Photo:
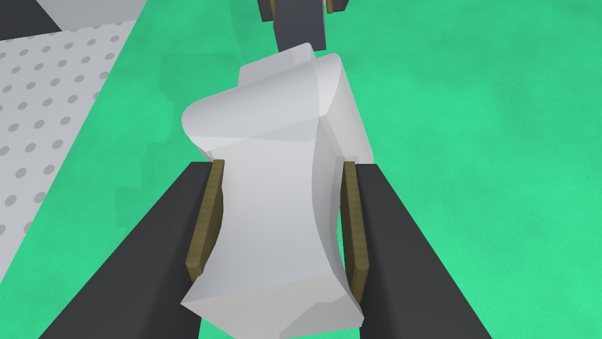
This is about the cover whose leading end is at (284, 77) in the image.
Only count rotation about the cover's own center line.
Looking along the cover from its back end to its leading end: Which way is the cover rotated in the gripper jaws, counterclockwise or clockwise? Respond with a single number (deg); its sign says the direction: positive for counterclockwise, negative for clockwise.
21.4

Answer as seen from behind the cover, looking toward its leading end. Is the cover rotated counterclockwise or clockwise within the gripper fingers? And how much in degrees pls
counterclockwise, 21.4 degrees

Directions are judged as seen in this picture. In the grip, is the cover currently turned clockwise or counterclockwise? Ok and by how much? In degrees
counterclockwise, 21.4 degrees

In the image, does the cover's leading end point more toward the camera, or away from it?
away
